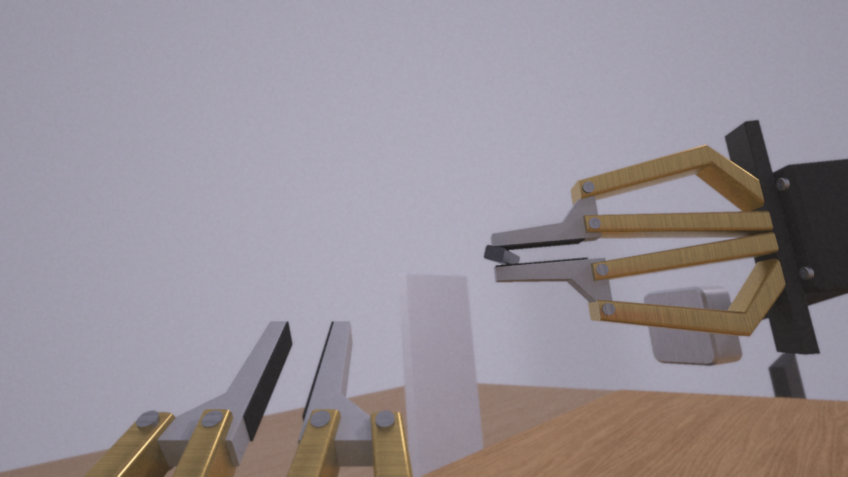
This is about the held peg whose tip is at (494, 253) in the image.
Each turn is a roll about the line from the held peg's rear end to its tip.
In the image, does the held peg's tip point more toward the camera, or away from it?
Toward

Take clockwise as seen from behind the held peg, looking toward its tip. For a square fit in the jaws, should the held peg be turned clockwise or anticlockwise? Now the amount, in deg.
Clockwise, 20°

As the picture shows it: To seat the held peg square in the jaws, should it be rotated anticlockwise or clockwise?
Anticlockwise
